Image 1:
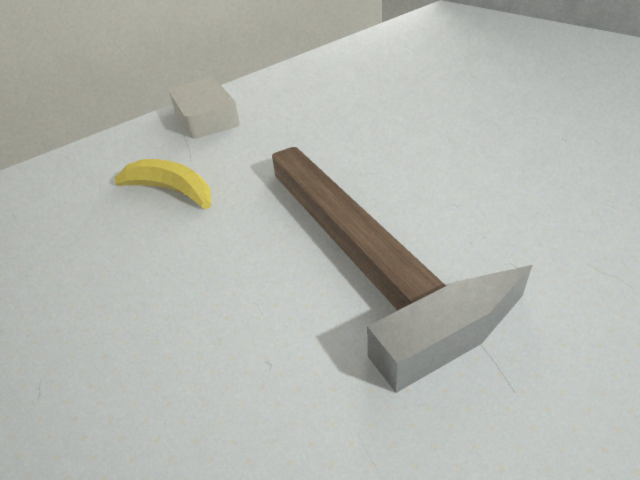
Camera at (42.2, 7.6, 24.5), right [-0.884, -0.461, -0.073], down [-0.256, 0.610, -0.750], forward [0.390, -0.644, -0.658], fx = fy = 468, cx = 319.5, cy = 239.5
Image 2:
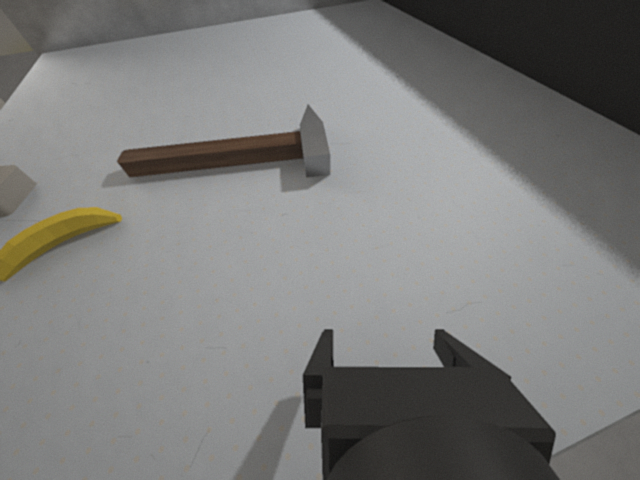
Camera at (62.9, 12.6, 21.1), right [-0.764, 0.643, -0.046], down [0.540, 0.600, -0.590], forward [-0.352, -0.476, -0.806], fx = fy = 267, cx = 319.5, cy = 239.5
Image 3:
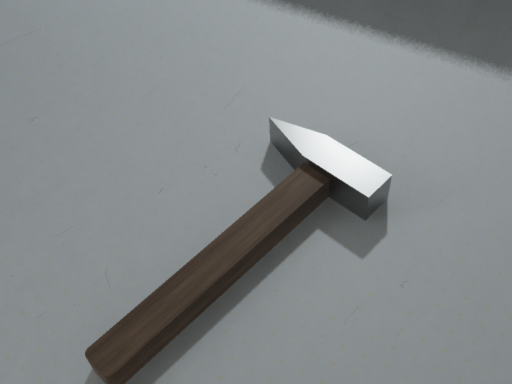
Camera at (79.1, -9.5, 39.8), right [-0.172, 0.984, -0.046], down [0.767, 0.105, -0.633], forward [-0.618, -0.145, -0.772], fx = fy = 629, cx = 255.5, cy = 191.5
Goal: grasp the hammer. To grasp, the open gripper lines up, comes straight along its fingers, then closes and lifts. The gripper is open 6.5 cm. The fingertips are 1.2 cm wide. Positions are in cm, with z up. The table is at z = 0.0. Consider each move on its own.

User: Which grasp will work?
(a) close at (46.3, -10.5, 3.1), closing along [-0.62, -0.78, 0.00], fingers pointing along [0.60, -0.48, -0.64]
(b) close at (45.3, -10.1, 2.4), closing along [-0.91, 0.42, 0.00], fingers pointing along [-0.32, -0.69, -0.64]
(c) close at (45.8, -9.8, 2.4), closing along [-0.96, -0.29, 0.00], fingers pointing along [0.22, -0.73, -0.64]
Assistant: (b)

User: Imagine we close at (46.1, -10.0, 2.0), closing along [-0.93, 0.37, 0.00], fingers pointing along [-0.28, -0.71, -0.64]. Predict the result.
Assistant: It's held firmly, and lifts cleanly.

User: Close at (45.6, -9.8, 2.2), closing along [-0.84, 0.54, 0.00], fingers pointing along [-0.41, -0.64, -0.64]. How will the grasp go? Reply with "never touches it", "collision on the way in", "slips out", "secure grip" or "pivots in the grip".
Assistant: secure grip
